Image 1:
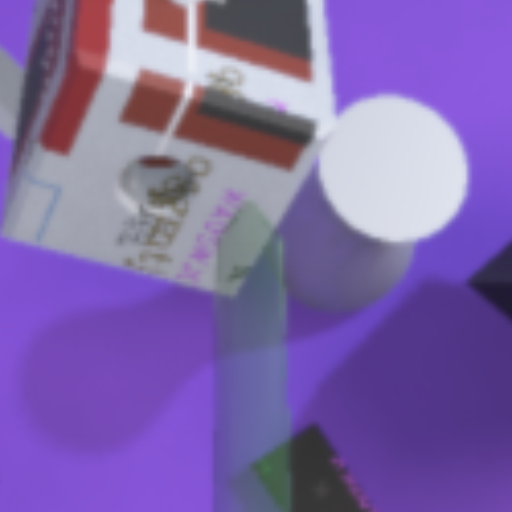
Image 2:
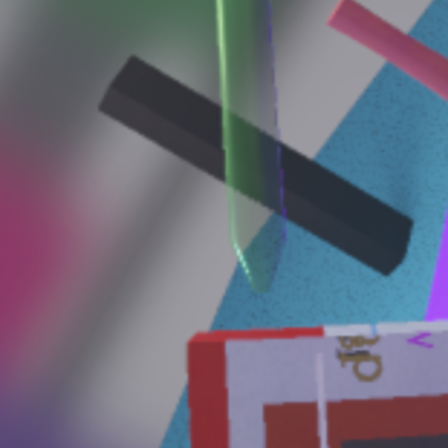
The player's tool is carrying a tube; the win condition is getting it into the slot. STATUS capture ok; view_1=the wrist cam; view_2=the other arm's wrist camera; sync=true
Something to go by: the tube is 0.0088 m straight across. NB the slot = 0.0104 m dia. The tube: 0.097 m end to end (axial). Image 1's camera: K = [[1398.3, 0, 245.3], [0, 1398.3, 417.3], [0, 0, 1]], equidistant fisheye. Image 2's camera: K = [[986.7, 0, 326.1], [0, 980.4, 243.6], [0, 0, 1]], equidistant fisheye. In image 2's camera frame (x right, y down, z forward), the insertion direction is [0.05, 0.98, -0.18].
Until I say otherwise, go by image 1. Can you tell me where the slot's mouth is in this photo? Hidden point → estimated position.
(156, 186)
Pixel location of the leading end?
(248, 207)
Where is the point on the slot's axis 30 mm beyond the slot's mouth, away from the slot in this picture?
(151, 344)
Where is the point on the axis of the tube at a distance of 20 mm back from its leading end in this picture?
(250, 311)
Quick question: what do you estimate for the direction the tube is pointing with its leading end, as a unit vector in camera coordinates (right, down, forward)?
[-0.01, -0.77, 0.64]
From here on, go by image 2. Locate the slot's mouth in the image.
(322, 337)
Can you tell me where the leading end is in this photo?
(261, 292)
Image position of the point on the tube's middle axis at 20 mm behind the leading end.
(253, 169)
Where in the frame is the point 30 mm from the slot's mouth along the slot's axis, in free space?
(312, 139)
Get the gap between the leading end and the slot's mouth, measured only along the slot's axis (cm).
0.8
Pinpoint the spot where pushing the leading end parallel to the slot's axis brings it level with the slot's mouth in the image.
(264, 345)
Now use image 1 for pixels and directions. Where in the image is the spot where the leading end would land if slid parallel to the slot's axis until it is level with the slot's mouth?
(247, 166)
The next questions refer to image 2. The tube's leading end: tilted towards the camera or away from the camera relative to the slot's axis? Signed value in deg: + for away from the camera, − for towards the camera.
1.6
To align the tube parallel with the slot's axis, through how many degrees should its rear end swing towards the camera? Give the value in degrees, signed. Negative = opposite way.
-1.6
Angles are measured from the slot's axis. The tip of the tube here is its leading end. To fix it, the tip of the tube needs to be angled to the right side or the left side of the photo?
It needs to be angled to the left side.
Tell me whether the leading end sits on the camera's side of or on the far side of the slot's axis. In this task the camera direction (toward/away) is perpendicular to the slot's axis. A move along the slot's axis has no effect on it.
far side
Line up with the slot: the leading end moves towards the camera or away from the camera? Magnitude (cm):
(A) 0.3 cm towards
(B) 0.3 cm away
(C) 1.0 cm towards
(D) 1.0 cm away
C
